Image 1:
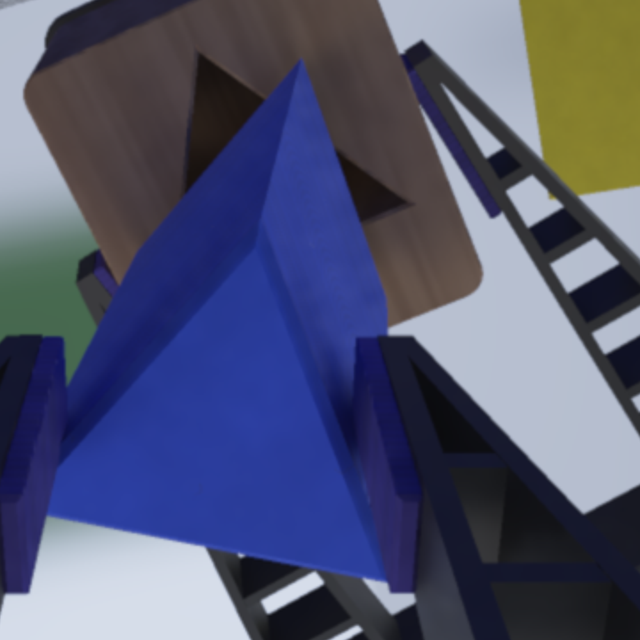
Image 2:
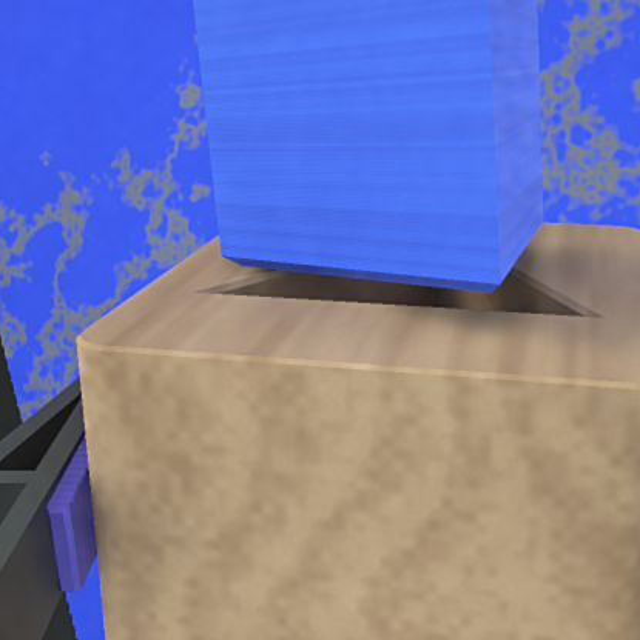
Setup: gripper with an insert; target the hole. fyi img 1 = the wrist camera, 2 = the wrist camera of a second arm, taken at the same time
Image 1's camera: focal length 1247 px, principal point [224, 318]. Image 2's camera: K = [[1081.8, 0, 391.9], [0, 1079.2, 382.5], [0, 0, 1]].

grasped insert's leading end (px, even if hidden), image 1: [274, 203]
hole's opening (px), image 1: [260, 189]
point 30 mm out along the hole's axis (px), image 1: [268, 257]
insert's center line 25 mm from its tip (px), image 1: [262, 255]
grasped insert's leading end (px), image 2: [419, 261]
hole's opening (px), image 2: [411, 273]
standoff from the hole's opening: 2.2 mm
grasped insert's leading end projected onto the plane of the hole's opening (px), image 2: [419, 279]
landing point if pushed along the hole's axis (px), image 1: [274, 199]
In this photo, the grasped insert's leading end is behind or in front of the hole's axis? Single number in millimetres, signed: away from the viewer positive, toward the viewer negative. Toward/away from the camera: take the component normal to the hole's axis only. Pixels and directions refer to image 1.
2.0
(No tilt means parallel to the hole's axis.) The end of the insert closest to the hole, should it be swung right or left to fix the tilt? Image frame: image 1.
It should be swung left.
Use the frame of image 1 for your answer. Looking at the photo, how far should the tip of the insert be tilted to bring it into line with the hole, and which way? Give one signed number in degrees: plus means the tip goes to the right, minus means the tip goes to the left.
-6.2°
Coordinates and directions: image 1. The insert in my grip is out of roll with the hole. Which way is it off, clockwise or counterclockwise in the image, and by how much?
Clockwise, by 33.2°.
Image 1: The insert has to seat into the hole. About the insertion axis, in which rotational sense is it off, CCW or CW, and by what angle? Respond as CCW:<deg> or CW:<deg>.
CW:33.2
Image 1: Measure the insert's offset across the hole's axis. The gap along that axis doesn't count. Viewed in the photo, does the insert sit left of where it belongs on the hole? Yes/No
No
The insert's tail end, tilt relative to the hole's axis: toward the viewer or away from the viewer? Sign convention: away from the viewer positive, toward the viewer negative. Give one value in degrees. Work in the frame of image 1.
-2.5
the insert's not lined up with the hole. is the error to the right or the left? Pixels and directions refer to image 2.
to the right
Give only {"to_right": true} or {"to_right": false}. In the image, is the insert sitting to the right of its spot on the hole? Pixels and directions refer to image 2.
{"to_right": true}
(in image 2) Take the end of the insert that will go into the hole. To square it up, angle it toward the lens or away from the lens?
Away from the lens
